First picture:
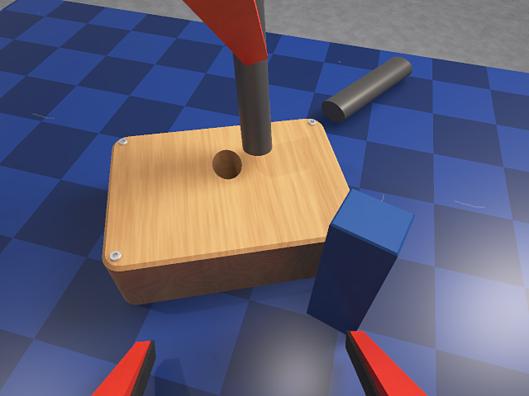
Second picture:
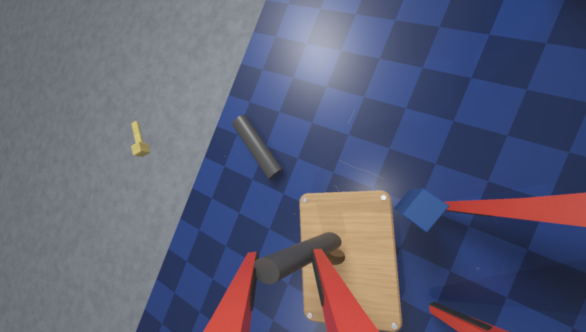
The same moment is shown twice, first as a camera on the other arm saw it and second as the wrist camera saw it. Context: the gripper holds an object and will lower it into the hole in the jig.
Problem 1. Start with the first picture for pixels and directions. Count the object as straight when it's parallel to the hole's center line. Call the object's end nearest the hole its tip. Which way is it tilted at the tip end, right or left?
right

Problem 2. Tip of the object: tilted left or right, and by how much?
Right by 4°

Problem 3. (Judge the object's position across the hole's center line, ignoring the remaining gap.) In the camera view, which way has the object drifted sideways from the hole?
To the right

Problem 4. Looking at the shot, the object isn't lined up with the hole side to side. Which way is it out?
Right

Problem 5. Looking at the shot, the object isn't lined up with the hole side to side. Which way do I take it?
Left

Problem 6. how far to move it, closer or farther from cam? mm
closer, 1.8 mm

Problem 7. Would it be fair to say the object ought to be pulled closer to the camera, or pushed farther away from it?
pulled

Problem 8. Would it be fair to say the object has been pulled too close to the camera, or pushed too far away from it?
pushed

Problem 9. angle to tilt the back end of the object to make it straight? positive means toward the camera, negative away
+17°

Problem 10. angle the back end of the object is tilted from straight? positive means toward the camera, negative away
-17°
